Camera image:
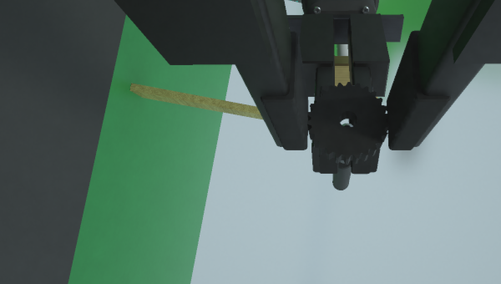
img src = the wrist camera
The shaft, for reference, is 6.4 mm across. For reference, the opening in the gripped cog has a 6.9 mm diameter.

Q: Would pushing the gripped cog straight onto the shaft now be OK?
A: Yes. It's lined up and straight, so guide it straight on.
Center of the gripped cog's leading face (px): x=347, y=126
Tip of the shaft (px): x=347, y=128
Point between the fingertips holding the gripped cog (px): x=347, y=124
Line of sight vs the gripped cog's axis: 22 deg
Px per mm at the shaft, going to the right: 2.4
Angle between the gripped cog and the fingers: 0 deg
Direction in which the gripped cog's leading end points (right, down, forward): [0.02, 0.27, 0.96]
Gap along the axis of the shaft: 2.7 mm
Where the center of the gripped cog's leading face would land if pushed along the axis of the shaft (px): x=347, y=129
